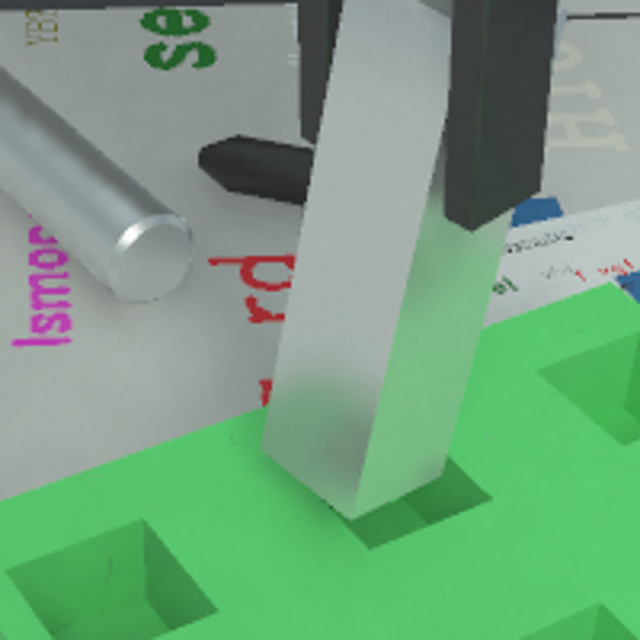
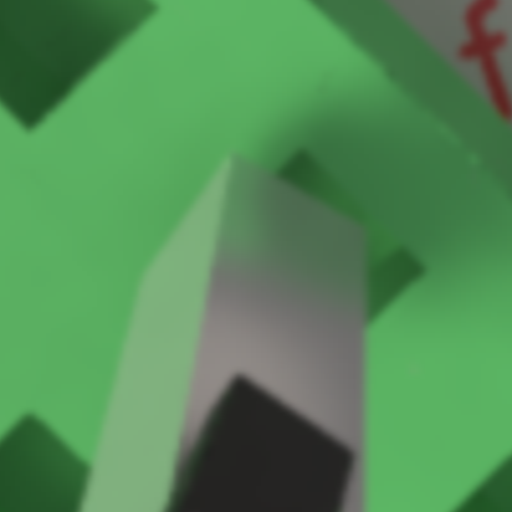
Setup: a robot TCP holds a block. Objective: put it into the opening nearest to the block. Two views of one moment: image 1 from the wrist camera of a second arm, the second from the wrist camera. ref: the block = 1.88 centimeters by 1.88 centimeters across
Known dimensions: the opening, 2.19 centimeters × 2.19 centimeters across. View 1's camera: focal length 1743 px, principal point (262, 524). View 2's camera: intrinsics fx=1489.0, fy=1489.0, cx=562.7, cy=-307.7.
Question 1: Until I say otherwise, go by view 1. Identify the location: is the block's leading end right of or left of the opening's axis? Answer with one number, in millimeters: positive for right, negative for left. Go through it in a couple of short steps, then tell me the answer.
Tip at (350, 466), opening at (389, 481)
Gap along the axis ≈ 5.6 mm
Pushed straight in, it lands at (348, 496)
Its miss has a component of 40.4 px left
Scale that way ≈ 6.79 px/mm
Offset = 40.4 / 6.79 = 5.9 mm
Answer: -5.9

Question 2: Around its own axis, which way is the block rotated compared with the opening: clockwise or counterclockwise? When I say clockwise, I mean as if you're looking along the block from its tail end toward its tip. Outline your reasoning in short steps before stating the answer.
Across its tip, its midline runs from (309, 435) to (392, 499)
Matched to the opening, that would run from (318, 432) to (383, 502)
So it's rolled about 11° counterclockwise
Answer: Counterclockwise

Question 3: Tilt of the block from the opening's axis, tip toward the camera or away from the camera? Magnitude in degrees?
Toward, 3 degrees

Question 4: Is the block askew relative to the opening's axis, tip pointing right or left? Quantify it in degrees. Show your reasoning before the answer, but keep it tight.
Tip at (350, 466)
50 mm back along its center line: (421, 157)
If it were straight, that would be at (372, 162)
The difference has a component of 48.1 px right
At about 7.96 px/mm, that's 48.1 / 7.96 = 6.0 mm
Its tail end leans asin(6.0 / 50) = 7° that way, so its tip points left
Answer: Left, 7 degrees

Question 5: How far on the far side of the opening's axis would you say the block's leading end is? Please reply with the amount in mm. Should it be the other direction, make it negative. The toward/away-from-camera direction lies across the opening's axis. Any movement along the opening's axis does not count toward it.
-4.1

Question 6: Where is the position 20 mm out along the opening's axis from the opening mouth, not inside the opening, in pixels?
(399, 373)

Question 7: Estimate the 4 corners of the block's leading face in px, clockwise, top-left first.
(266, 454), (350, 417), (433, 479), (349, 520)

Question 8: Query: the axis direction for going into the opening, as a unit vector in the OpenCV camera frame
[-0.02, 0.74, 0.67]

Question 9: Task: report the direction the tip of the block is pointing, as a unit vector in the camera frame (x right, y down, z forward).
[-0.15, 0.76, 0.63]

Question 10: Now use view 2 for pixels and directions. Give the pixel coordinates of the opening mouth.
(301, 270)

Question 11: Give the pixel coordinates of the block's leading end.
(255, 248)

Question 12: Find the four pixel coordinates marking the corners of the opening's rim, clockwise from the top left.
(174, 271), (302, 147), (426, 269), (299, 392)

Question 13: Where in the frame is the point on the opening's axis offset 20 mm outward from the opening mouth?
(280, 351)

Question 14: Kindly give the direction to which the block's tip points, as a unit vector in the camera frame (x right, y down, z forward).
[-0.13, -0.17, 0.98]

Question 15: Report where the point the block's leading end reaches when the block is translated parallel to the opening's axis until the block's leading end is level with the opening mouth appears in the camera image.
(261, 228)
